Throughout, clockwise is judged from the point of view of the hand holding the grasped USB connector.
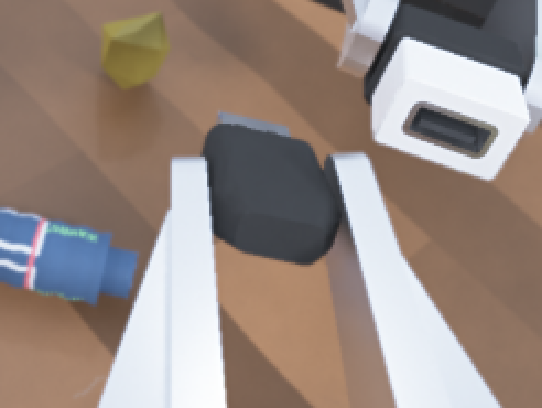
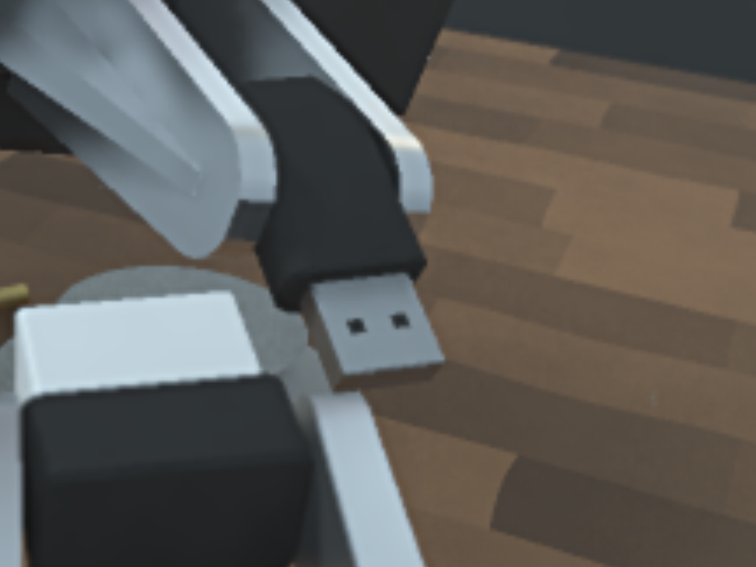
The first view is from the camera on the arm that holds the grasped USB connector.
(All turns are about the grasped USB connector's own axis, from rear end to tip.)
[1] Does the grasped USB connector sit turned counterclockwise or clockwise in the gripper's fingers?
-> Clockwise
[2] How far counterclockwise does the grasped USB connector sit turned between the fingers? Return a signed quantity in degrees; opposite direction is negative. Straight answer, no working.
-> -14.3
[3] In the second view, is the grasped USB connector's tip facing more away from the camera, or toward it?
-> Toward
